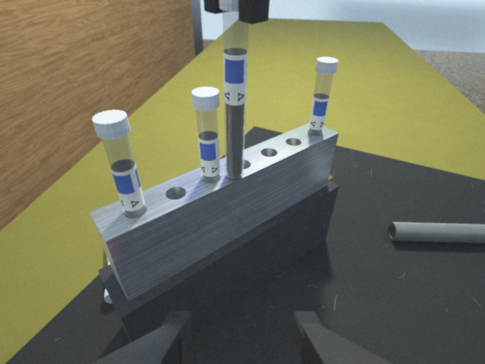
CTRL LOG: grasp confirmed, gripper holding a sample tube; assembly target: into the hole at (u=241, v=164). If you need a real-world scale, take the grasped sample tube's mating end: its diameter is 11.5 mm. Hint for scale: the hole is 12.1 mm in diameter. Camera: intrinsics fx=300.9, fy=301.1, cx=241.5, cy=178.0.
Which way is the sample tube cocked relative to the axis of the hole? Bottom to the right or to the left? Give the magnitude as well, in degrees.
1° left
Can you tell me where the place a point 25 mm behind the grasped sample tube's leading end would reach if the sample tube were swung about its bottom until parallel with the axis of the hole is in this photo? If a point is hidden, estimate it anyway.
[234, 138]
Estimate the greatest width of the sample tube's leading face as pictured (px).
16
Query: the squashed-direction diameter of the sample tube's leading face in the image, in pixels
10
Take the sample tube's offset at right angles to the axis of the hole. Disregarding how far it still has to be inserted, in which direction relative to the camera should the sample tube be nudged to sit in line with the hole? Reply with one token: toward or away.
away
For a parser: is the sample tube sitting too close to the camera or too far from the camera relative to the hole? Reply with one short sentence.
It is too close to the camera.
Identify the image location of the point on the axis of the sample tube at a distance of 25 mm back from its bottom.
[234, 140]
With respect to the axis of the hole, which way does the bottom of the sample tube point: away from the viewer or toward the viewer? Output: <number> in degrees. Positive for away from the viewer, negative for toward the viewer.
3
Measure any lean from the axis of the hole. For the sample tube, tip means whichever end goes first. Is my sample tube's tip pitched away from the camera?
Yes.
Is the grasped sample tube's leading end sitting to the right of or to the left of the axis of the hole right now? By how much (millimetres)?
4.9 mm left
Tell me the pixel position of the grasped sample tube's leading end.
[234, 173]
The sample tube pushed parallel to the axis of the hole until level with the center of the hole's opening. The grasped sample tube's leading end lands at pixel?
[234, 176]
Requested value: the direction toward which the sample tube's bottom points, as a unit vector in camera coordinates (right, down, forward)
[-0.02, 0.77, 0.64]
